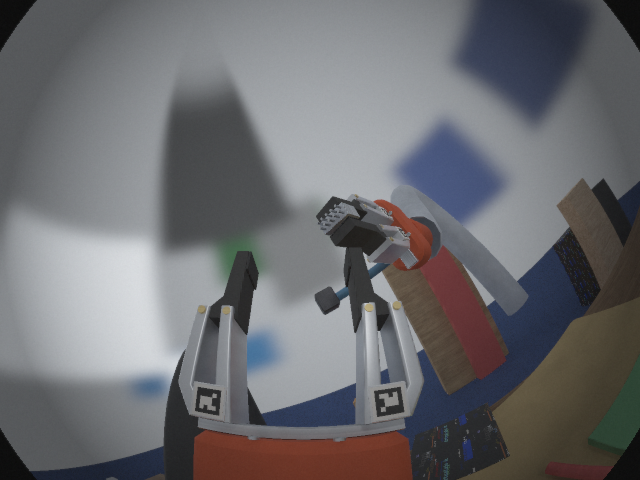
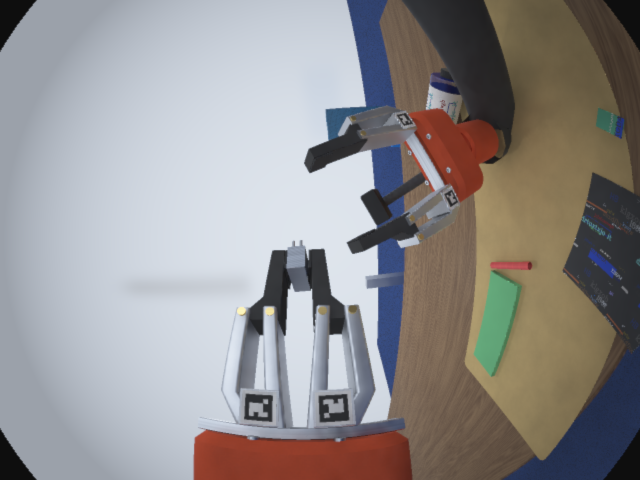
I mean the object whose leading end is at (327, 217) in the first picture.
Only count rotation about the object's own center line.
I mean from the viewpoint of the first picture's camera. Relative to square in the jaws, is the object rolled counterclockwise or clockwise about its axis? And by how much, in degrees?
6 degrees clockwise
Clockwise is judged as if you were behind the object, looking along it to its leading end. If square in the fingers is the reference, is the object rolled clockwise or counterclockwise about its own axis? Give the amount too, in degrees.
6 degrees counterclockwise
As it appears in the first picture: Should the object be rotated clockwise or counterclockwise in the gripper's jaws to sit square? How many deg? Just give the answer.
6 degrees counterclockwise
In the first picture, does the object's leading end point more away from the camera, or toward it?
Toward
